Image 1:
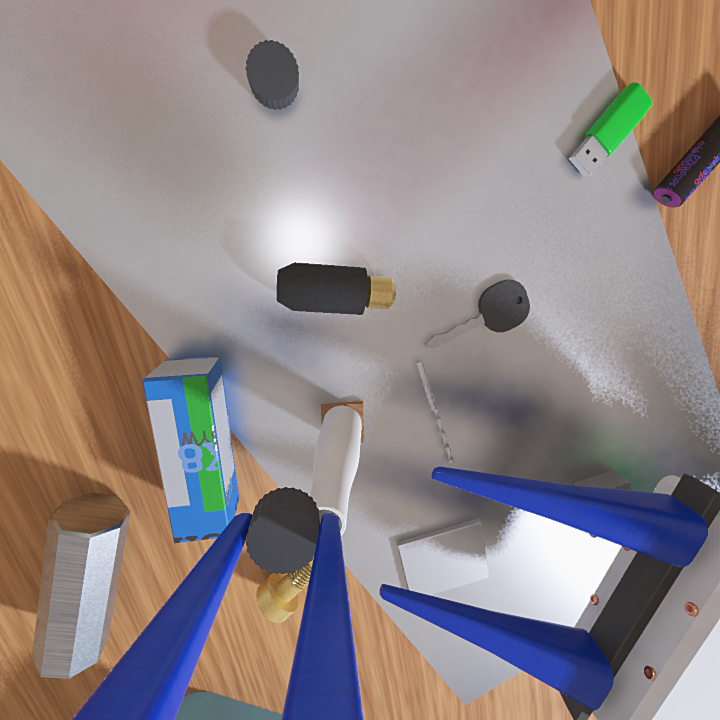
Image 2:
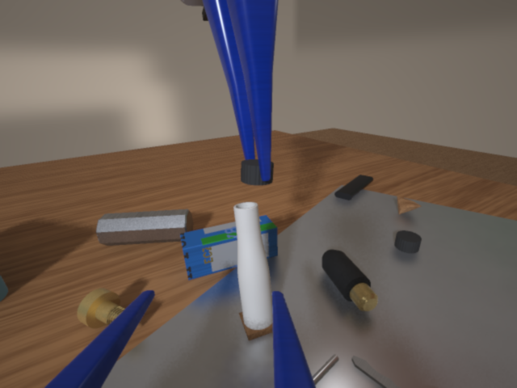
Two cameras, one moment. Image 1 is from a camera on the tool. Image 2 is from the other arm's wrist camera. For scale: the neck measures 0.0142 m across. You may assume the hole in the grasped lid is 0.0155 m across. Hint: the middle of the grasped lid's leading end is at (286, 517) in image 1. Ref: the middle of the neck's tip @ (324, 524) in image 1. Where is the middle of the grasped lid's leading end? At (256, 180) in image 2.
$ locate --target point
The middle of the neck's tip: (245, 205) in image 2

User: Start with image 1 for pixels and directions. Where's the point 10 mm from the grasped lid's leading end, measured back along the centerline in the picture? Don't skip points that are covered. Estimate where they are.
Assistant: (283, 538)

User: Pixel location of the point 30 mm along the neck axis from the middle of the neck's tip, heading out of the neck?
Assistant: (311, 601)

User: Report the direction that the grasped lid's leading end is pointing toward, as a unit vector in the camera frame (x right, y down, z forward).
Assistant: [-0.10, -0.18, 0.98]

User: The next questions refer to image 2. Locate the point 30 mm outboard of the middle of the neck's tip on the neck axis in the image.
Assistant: (239, 153)

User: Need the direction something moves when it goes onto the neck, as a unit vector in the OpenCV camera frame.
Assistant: [0.10, 0.97, 0.24]

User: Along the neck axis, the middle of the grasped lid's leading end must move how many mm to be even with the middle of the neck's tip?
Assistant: 11.4 mm

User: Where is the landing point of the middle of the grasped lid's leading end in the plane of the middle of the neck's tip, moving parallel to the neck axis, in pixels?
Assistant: (258, 198)

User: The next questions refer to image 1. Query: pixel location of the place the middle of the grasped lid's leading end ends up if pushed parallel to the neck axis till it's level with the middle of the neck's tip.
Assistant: (293, 494)

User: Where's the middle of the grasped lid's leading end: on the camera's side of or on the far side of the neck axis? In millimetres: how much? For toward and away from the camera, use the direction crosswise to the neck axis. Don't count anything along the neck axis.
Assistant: 8.6 mm to the camera's side

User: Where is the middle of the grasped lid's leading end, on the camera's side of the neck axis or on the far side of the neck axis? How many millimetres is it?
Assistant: 8.6 mm to the camera's side

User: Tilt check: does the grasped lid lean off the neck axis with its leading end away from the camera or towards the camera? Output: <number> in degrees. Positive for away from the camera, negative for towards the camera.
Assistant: 7.7

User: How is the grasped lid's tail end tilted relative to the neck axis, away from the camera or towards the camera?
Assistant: towards

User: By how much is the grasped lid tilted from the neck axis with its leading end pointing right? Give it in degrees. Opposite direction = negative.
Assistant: -6.1

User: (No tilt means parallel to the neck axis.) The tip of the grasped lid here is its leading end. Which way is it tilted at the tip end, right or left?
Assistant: left

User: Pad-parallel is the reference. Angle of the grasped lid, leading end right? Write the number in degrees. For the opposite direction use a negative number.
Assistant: -7.8

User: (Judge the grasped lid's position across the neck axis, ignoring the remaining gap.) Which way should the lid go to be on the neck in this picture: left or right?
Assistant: right

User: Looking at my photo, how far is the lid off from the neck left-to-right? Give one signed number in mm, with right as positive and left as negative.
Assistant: -12.3 mm
